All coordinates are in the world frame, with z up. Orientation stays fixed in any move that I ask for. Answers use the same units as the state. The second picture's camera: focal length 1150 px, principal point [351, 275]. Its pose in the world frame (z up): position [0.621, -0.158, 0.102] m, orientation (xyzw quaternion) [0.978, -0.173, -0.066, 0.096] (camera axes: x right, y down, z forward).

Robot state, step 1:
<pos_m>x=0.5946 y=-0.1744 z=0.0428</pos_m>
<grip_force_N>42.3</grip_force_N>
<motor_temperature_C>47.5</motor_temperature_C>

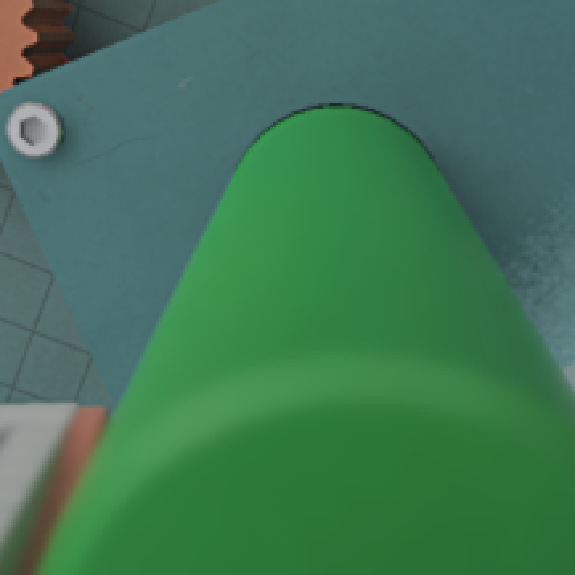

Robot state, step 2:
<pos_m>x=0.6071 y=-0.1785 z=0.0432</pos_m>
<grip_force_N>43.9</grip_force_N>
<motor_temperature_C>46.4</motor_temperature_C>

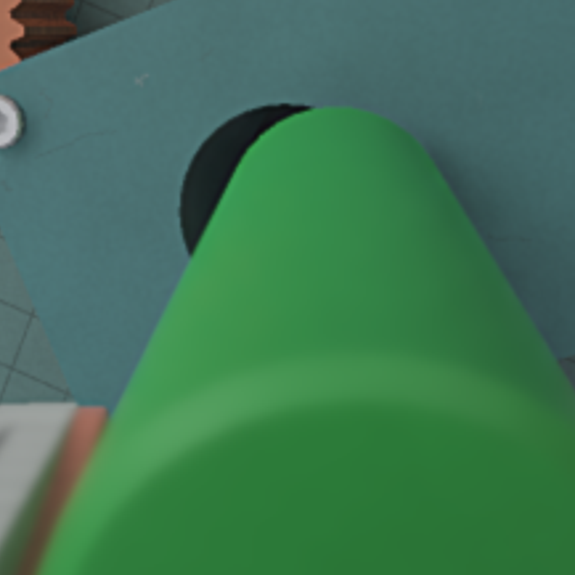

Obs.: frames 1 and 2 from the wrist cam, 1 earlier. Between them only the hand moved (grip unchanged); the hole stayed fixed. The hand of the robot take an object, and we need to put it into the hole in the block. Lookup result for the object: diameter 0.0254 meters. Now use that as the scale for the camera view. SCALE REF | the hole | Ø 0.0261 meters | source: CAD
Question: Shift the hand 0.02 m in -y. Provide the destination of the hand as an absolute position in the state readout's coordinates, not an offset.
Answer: x=0.6071 y=-0.1985 z=0.0432
